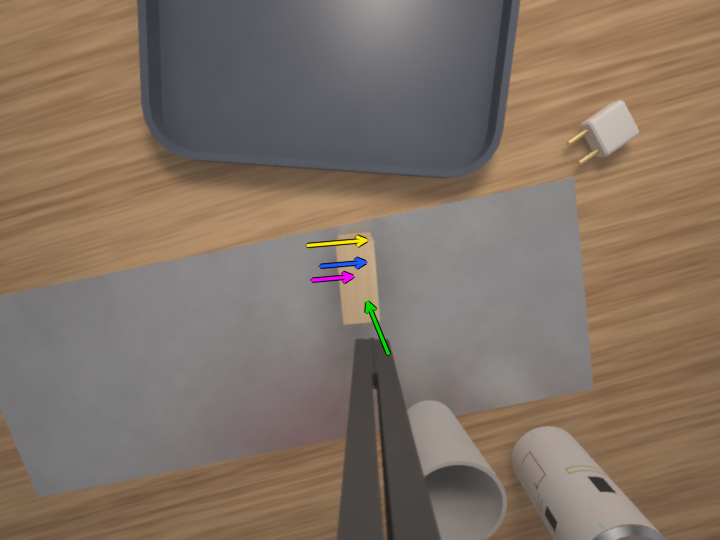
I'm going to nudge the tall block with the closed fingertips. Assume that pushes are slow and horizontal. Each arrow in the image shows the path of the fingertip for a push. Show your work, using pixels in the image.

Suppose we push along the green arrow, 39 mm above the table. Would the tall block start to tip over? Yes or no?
Center of mass: (357, 274)
Path: (388, 353) to (367, 303)
The push is 39 mm up, and the edge of the base is 32 mm past the center of mass.
Tipping takes table friction over about 0.8, and most tables have less.
Answer: No
